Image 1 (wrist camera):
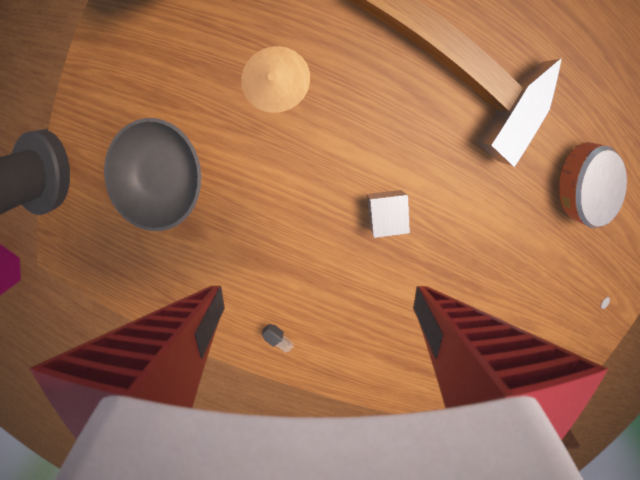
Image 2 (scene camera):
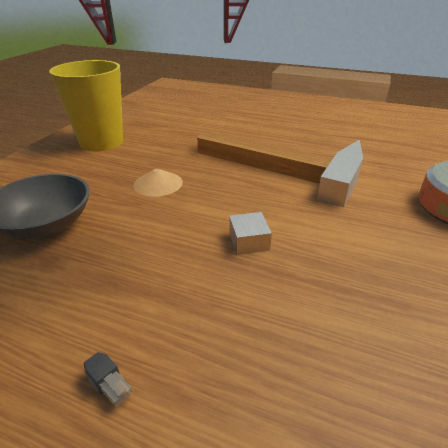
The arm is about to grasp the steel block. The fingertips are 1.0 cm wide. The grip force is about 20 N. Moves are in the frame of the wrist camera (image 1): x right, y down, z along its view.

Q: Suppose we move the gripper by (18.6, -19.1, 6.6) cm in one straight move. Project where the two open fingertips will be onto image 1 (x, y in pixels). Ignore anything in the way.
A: (511, 23) and (574, 45)

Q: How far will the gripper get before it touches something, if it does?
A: All the way
